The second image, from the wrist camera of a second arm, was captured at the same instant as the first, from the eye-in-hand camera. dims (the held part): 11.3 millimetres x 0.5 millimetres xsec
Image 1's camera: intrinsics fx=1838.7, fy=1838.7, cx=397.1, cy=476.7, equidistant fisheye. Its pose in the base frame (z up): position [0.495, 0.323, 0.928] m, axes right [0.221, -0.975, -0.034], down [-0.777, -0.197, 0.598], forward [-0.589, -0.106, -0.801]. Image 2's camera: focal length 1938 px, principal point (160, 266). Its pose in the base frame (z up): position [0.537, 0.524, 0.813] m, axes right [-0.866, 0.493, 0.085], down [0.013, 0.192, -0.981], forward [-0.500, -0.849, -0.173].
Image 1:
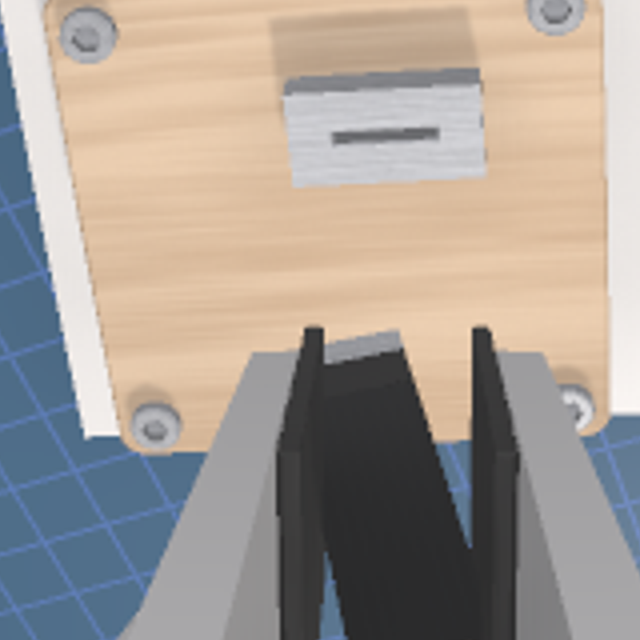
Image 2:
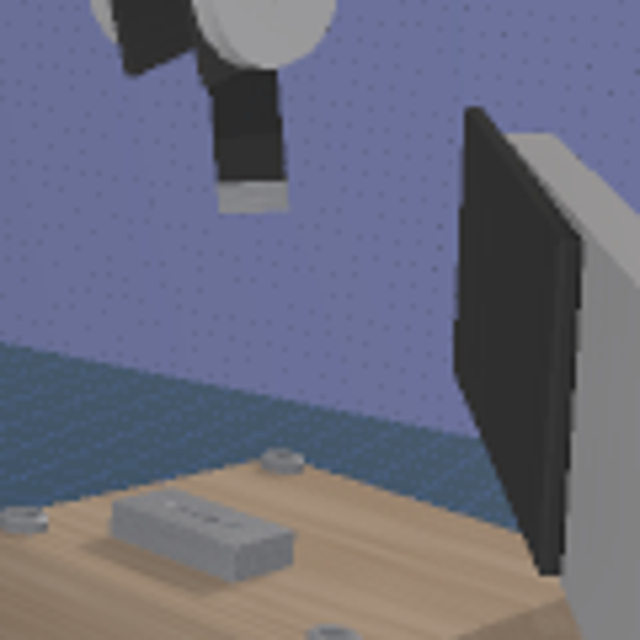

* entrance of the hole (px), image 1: (385, 136)
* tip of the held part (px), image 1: (341, 342)
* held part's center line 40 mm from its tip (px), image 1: (406, 583)
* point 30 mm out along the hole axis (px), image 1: (373, 265)
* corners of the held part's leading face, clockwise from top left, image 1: (284, 351), (397, 328), (398, 333), (285, 356)
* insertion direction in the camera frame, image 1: [0.03, -0.60, 0.80]
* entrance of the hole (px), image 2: (202, 515)
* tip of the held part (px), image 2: (254, 212)
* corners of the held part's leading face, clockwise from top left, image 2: (219, 214), (221, 213), (289, 210), (287, 210)
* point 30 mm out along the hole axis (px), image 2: (222, 299)
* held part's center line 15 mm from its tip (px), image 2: (244, 98)
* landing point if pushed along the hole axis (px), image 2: (225, 518)
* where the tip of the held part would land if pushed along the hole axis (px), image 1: (363, 149)

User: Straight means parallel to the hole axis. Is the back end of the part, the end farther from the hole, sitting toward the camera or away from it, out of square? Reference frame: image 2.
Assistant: Away from it

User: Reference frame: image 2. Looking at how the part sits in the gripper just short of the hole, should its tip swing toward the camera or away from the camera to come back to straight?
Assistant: Its tip should swing 5.0° away from the camera.

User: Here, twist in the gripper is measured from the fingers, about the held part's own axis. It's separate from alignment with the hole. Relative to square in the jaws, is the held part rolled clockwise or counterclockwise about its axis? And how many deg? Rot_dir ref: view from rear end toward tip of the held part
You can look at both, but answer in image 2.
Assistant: counterclockwise, 8.3 degrees

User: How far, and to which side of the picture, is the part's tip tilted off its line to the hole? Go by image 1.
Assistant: 10.4° to the left

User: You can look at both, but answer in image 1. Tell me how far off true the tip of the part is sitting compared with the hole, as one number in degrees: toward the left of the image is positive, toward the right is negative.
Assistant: 10.4°

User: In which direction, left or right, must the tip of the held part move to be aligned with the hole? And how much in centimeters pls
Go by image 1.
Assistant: right, 0.2 cm

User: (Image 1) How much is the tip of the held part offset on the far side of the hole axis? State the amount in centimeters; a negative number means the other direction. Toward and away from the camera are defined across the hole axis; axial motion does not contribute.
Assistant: 0.2

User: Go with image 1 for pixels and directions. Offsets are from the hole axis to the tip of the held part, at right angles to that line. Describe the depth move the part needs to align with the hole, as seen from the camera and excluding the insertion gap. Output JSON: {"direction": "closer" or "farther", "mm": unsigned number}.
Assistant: {"direction": "closer", "mm": 2}
